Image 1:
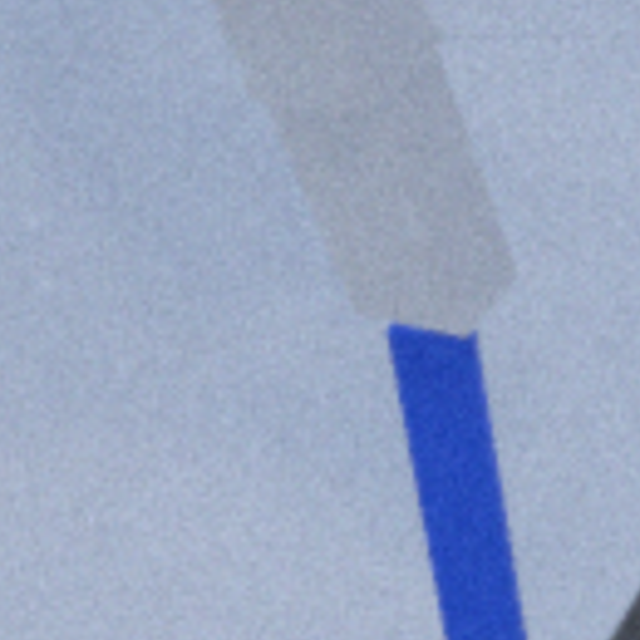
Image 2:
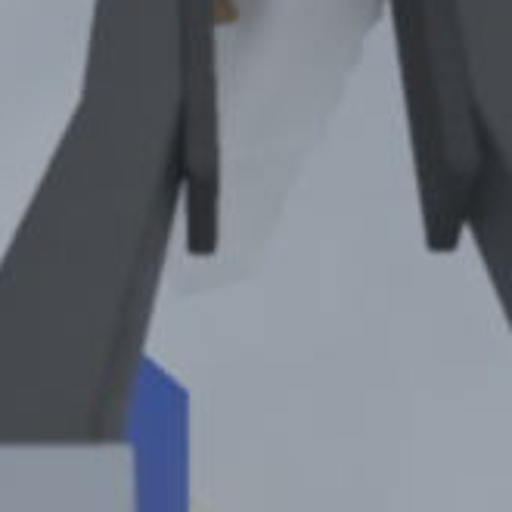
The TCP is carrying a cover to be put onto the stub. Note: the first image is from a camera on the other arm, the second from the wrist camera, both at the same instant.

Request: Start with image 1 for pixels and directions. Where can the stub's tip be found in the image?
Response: [430, 322]

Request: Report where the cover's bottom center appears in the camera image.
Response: [438, 296]

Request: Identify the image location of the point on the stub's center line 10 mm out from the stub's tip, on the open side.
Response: [412, 225]

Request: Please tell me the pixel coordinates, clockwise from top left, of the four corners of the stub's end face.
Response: [394, 312], [473, 309], [466, 331], [386, 334]

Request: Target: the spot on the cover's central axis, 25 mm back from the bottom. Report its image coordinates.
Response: [340, 49]

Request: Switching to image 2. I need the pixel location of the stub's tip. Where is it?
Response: [150, 383]

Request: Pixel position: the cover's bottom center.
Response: [193, 239]

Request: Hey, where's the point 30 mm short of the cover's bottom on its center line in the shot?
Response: [265, 50]

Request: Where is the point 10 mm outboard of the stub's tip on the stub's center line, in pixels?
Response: [149, 336]

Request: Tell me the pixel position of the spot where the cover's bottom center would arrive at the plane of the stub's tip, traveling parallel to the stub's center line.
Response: [193, 284]

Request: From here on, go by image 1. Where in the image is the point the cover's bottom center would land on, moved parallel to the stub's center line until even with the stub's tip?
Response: [454, 386]

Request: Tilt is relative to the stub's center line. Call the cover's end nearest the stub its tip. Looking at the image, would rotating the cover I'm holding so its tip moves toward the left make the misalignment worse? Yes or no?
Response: No

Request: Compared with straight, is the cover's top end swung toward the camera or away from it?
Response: The top end is swung toward the camera.

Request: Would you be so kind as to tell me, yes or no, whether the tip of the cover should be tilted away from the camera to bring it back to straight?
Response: No

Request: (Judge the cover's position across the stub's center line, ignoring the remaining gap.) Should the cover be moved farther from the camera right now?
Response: Yes

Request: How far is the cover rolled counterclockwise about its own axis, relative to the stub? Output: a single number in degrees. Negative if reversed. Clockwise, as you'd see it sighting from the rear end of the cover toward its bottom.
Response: -26

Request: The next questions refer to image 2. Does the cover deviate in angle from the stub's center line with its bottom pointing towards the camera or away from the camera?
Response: Towards
